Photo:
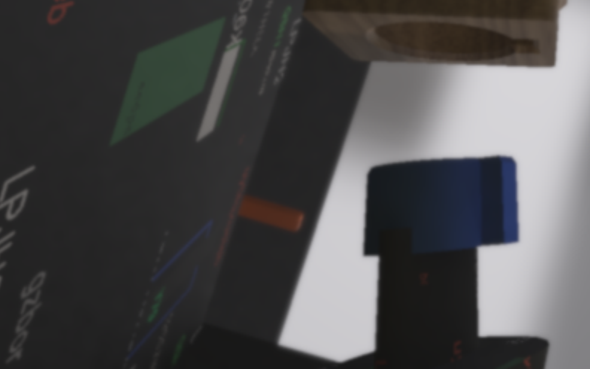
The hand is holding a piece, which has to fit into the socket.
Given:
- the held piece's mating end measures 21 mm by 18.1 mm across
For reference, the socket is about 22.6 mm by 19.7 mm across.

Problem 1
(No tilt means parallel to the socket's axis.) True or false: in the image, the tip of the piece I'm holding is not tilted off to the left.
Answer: False

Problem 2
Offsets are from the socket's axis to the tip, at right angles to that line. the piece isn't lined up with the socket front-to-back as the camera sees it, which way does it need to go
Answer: forward, toward the camera

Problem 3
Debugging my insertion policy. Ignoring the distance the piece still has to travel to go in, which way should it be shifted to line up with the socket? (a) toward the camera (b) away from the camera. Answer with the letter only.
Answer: a
